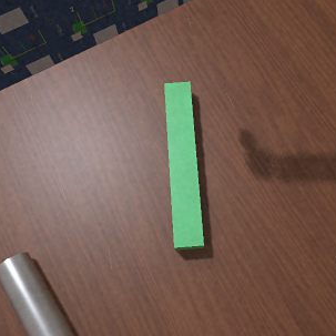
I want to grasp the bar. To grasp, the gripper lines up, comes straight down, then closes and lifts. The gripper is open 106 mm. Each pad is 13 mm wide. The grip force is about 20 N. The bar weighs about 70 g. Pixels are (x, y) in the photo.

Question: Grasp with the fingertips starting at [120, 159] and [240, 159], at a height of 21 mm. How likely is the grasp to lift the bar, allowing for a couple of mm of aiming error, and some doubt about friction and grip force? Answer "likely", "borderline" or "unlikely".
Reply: borderline
